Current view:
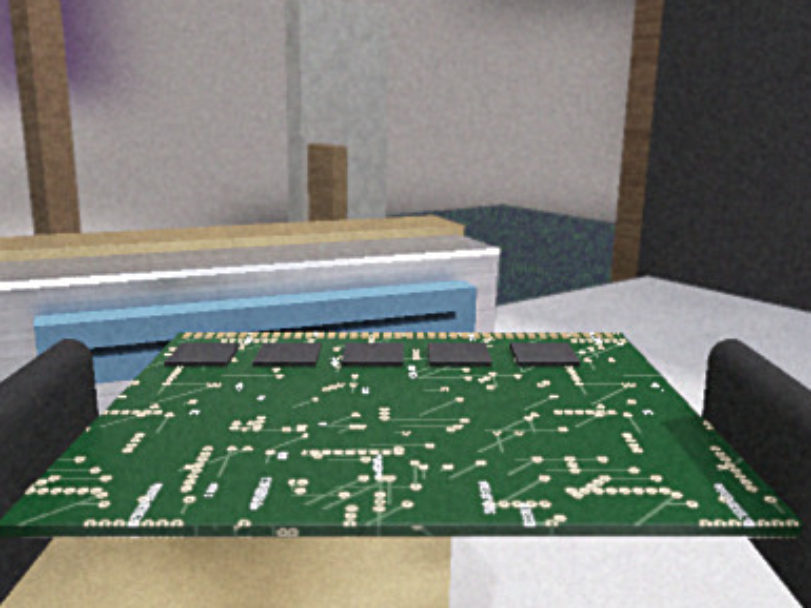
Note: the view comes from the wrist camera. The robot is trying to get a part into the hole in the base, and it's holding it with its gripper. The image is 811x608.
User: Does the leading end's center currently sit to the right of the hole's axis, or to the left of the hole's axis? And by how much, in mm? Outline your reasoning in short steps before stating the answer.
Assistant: Leading end at (400, 335), hole at (280, 333)
Gap along the axis ≈ 26.0 mm
Pushed straight in, it lands at (351, 301)
Its miss has a component of 72.6 px right
Scale that way ≈ 4.61 px/mm
Offset = 72.6 / 4.61 = 15.7 mm
Answer: right, 15.7 mm
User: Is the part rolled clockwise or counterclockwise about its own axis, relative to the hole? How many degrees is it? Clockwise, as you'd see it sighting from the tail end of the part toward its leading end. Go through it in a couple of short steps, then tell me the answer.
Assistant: Across its leading end, its midline runs from (189, 335) to (610, 335)
Matched to the hole, that would run from (189, 332) to (610, 338)
So it's rolled about 1° counterclockwise
Answer: counterclockwise, 1°
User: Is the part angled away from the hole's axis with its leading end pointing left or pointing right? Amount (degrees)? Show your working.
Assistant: Leading end at (400, 335)
50 mm back along its center line: (400, 455)
If it were straight, that would be at (555, 445)
The difference has a component of 142.6 px left
At about 7.23 px/mm, that's 142.6 / 7.23 = 19.7 mm
Its tail end leans asin(19.7 / 50) = 23° that way, so its leading end points right
Answer: right, 23°
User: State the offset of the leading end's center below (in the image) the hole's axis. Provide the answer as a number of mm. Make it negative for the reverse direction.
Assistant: -5.2
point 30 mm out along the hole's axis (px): (325, 381)
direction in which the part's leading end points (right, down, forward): [0.00, -0.26, 0.97]
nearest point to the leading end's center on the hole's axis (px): (318, 374)
